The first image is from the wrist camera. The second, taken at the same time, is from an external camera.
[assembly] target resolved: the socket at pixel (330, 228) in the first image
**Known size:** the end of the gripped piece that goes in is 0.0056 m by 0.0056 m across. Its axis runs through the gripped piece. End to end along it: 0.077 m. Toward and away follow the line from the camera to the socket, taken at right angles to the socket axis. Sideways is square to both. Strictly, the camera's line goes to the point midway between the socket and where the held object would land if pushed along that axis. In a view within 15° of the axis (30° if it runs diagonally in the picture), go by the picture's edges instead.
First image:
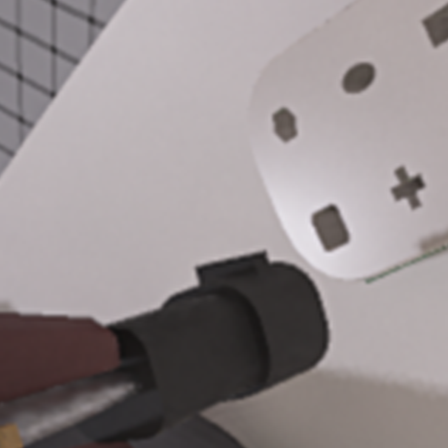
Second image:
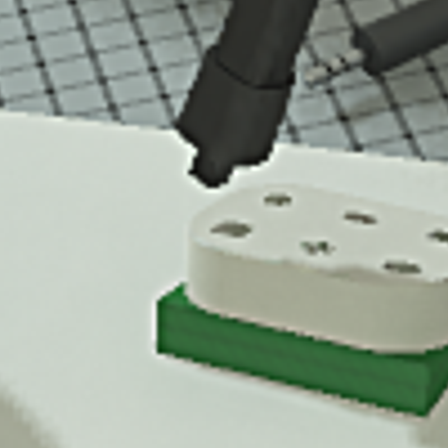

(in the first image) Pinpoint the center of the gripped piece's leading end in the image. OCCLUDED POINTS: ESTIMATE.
(297, 309)

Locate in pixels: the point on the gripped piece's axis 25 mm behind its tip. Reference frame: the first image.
(202, 349)

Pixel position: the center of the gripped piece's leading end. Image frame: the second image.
(208, 178)

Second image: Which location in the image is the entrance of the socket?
(233, 228)

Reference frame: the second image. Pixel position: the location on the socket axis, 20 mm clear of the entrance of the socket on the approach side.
(235, 118)

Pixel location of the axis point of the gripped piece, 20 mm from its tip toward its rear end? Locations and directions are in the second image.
(246, 78)

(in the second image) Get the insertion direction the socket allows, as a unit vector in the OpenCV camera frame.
[-0.07, 0.92, 0.39]

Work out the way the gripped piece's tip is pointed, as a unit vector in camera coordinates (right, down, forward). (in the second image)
[-0.37, 0.79, 0.48]

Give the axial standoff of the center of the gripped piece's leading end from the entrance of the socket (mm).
12

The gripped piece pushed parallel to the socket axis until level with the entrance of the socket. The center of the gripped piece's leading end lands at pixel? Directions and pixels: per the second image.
(207, 244)

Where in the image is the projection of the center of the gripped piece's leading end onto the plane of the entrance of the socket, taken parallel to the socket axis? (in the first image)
(354, 284)

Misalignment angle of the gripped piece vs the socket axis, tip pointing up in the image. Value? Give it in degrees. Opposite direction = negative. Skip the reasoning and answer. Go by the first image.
-1

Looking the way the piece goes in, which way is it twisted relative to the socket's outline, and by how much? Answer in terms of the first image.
Clockwise, 11°

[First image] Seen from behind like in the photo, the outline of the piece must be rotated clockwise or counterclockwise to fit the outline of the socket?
counterclockwise

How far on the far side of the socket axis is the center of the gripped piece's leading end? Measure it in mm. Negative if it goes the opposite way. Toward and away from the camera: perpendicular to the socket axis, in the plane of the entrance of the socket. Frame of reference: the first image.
0

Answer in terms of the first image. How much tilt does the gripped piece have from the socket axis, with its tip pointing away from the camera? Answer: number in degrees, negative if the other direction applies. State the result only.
20

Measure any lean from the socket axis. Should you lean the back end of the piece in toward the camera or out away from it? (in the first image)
away

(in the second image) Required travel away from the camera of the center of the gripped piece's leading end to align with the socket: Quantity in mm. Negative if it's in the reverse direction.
7

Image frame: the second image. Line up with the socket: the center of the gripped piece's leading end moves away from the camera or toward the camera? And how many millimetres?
7 mm away
